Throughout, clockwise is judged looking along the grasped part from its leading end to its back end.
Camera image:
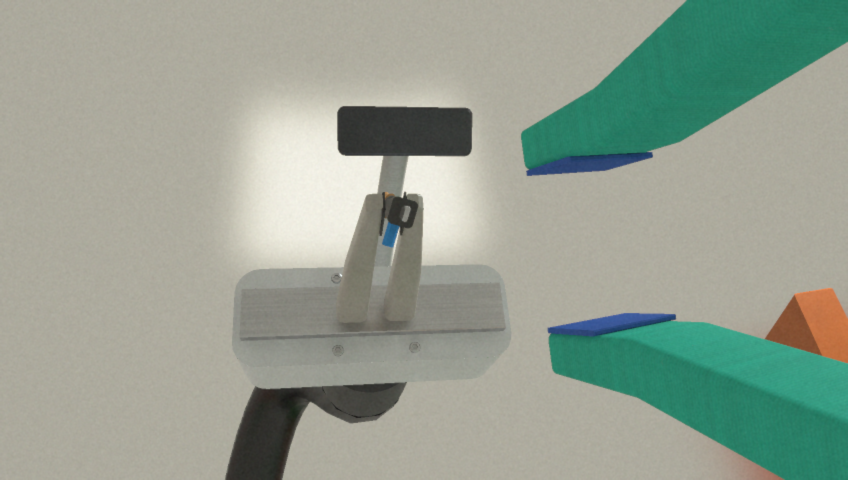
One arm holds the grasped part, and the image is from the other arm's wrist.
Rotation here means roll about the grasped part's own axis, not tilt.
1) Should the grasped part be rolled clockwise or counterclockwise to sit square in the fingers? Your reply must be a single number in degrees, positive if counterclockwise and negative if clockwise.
17
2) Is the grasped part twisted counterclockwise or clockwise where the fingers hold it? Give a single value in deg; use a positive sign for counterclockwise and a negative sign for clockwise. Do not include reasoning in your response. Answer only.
-17
